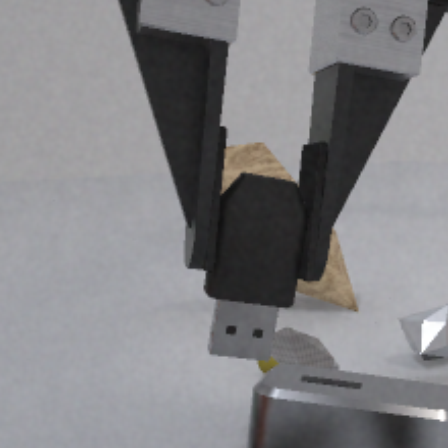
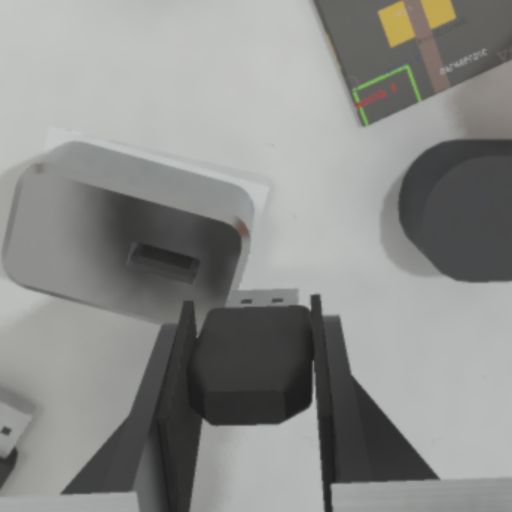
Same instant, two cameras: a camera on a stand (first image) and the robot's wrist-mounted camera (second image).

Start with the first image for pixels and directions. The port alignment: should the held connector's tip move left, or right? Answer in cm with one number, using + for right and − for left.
1.90
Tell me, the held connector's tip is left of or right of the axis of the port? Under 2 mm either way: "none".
left
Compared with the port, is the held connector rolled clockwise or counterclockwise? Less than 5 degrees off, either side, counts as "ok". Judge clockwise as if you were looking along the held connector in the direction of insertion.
counterclockwise
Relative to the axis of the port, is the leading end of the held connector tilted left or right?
left
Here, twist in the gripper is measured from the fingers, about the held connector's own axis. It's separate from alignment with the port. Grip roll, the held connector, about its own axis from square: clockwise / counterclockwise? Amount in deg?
0 degrees
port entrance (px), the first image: (331, 382)
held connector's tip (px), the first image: (238, 355)
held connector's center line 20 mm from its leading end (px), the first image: (254, 261)
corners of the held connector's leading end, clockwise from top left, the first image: (207, 349), (266, 355), (269, 361), (209, 355)
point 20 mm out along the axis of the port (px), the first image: (342, 288)
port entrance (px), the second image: (163, 263)
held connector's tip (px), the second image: (265, 300)
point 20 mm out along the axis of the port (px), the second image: (144, 307)
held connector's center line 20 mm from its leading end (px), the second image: (255, 350)
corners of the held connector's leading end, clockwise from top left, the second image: (230, 290), (298, 287), (299, 311), (232, 313)
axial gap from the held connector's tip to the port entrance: 0.28 cm
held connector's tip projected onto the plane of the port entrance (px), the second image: (265, 294)
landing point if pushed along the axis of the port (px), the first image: (237, 368)
